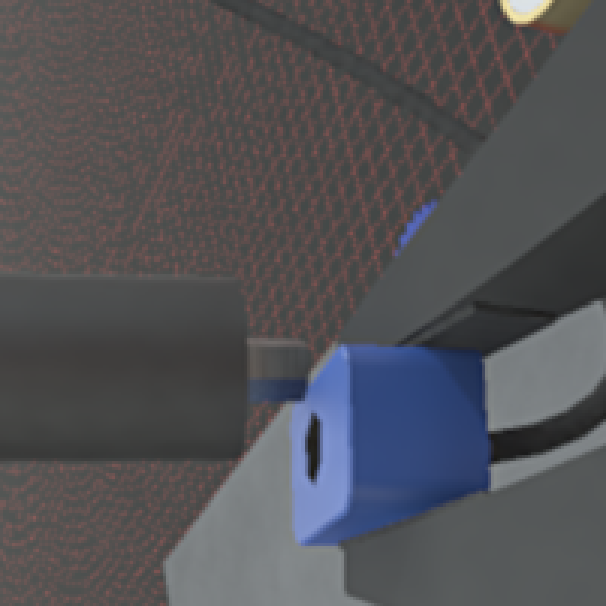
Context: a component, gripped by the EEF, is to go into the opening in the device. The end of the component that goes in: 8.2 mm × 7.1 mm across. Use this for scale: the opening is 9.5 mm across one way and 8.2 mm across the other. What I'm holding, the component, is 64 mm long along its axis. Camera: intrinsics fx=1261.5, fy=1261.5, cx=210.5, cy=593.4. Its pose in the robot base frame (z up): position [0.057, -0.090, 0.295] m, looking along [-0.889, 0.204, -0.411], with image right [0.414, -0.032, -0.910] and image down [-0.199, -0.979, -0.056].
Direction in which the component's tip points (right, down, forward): [0.99, -0.02, 0.15]
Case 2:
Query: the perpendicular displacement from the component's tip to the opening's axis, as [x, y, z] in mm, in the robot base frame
[2.2, -10.9, 0.6]
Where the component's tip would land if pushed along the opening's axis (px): (304, 370)
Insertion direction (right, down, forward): [0.99, 0.00, 0.15]
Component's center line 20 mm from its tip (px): (142, 369)
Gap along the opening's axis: 0.2 mm
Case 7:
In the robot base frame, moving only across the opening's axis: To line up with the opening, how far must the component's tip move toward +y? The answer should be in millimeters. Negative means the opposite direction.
-10.9
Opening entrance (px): (312, 448)
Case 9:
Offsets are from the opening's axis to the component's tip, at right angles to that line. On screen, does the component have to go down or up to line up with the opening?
Down
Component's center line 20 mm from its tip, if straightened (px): (142, 366)
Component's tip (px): (302, 370)
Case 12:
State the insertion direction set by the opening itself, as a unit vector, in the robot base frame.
[0.27, 0.00, -0.96]
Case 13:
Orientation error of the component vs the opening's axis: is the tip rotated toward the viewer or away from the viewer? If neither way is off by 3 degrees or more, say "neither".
neither
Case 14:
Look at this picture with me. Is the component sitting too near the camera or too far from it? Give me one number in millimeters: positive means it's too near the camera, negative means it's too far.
-5.9 mm
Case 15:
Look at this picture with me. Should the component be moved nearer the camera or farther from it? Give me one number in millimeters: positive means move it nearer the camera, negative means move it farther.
+5.9 mm
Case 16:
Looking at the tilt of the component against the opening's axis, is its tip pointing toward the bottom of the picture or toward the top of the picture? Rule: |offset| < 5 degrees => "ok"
ok
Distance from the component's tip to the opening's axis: 11.2 mm
